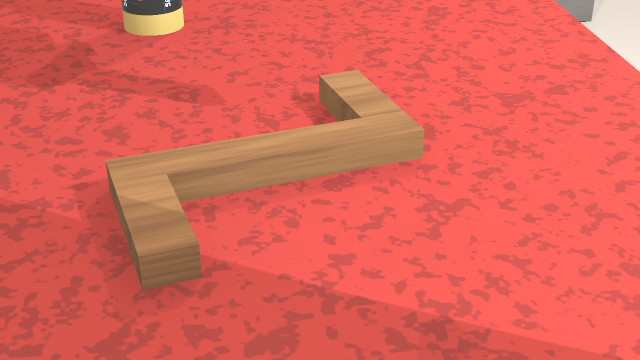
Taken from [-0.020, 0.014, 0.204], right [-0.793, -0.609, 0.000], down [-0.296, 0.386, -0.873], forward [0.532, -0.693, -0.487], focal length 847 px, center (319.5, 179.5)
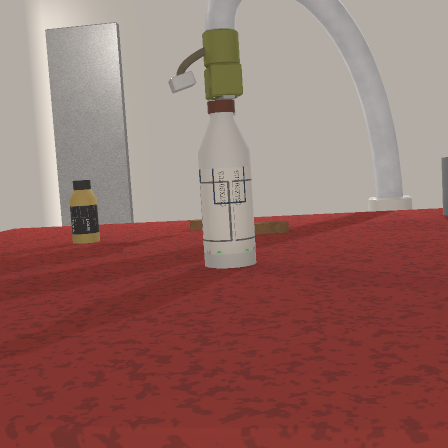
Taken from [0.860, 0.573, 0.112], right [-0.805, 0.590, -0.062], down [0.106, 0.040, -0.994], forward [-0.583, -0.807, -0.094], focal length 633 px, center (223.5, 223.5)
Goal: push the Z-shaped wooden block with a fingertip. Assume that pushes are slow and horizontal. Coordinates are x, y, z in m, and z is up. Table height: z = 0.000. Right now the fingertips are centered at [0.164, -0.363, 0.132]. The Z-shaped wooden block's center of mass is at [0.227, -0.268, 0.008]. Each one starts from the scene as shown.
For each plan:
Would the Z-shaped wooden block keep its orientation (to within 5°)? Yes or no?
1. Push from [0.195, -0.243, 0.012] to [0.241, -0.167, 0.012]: No
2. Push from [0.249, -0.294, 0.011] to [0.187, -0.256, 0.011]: No
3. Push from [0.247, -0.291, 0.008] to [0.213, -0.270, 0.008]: No
